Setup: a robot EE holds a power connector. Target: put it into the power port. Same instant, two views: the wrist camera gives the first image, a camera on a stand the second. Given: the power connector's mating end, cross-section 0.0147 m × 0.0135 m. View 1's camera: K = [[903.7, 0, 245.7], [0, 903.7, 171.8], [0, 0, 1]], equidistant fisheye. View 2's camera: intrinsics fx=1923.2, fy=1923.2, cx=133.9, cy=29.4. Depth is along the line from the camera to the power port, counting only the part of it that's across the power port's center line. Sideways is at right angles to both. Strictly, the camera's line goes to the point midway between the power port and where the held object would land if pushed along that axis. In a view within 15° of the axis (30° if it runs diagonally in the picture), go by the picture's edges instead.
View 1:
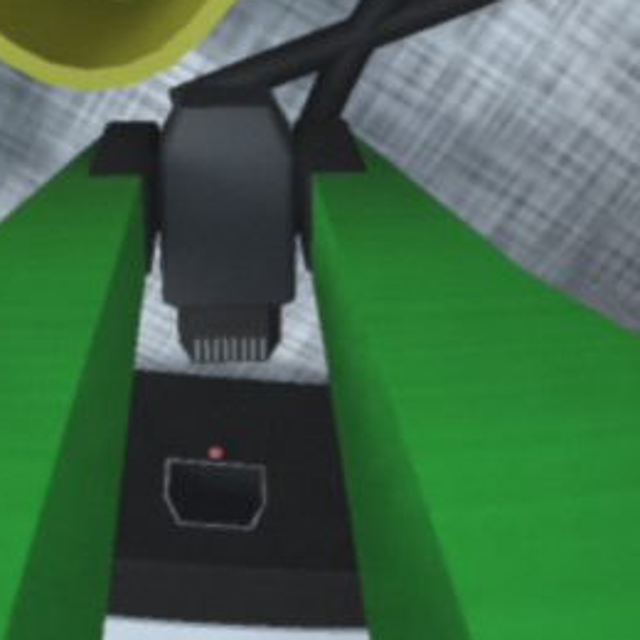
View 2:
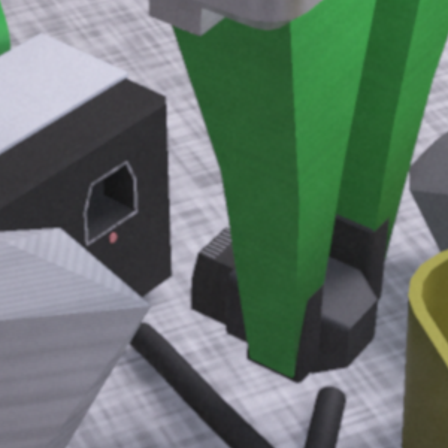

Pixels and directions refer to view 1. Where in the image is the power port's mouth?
[215, 493]
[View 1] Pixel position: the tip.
[229, 338]
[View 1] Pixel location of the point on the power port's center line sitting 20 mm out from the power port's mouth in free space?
[228, 395]
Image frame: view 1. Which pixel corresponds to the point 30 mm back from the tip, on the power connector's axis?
[226, 140]
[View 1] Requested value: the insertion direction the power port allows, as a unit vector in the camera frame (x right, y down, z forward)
[-0.11, 0.91, 0.40]
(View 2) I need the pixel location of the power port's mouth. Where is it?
[110, 200]
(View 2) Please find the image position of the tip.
[210, 264]
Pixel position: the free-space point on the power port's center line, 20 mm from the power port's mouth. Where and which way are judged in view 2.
[180, 236]
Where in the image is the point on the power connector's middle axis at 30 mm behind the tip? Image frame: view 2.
[335, 321]
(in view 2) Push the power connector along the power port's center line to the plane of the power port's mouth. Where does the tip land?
[113, 214]
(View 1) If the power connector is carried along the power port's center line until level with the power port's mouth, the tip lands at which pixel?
[212, 476]
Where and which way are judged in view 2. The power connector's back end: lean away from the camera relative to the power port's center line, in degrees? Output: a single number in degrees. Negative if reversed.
7
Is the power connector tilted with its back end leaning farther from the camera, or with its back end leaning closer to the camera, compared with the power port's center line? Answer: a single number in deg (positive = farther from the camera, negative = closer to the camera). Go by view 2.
7
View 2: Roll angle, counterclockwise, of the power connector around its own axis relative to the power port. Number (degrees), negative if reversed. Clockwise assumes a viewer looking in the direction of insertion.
0
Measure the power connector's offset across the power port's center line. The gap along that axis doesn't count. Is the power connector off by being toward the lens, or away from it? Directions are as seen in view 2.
Away from the lens, 3.2 mm.
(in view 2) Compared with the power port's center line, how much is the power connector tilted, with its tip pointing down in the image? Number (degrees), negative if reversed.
3
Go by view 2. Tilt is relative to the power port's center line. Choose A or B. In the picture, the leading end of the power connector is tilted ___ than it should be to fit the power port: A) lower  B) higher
A
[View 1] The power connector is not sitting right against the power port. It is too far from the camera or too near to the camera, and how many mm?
Too far from the camera, by 3.9 mm.
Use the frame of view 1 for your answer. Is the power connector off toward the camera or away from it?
away
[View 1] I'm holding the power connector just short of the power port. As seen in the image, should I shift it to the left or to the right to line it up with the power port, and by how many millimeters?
To the right, 0.9 mm
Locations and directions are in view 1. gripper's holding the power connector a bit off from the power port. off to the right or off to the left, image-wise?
to the left
